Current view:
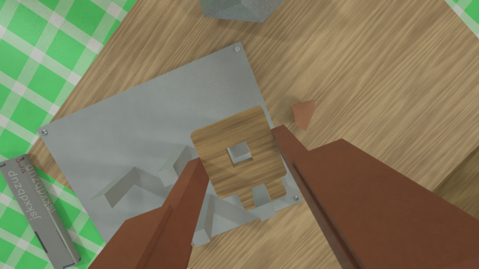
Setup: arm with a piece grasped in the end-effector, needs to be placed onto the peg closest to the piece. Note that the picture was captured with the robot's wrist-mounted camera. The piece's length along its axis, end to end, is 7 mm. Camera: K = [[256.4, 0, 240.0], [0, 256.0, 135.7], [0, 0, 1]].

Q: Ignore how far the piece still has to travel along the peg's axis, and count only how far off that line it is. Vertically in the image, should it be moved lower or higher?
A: Lower
